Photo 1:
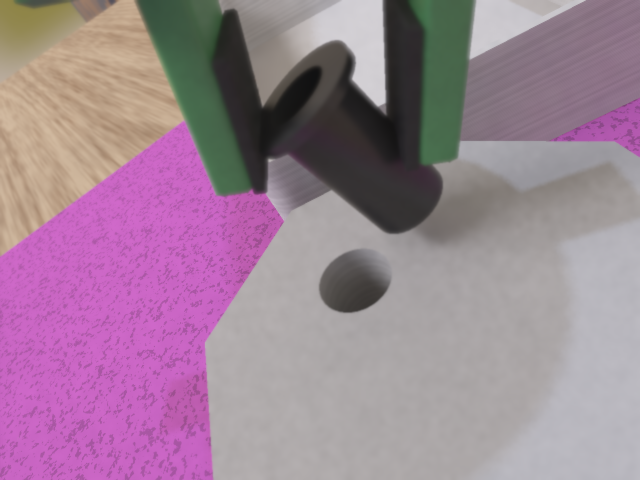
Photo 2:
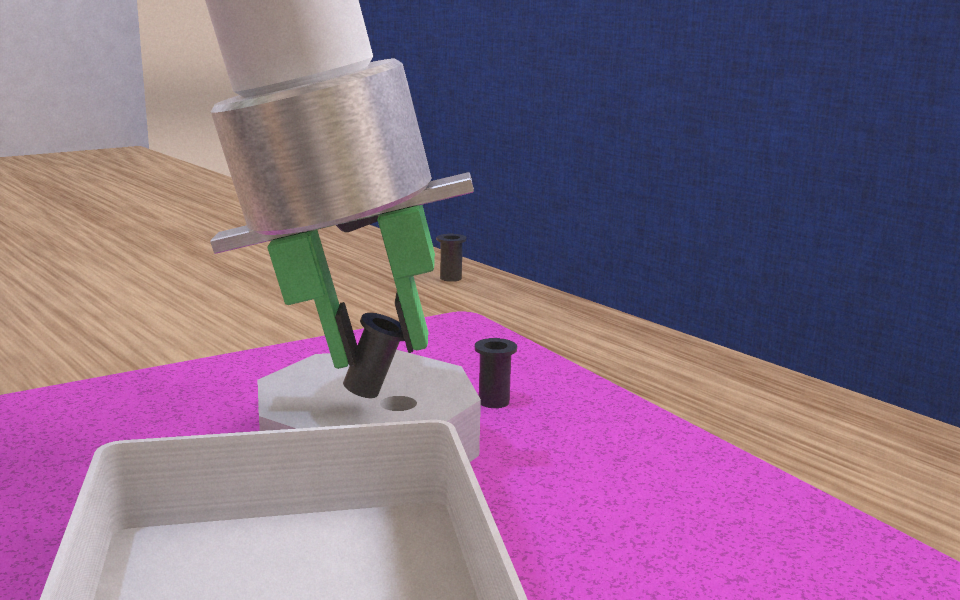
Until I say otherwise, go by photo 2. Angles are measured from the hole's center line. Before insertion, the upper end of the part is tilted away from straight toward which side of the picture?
Right
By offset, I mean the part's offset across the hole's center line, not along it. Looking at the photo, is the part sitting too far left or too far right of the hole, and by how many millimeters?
Too far left, 16.4 mm
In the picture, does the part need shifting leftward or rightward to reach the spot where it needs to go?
It needs shifting rightward.
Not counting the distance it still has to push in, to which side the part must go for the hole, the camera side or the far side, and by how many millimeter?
To the far side, 6.4 mm.
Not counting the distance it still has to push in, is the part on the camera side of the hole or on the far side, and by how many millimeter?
On the camera side, 6.4 mm.
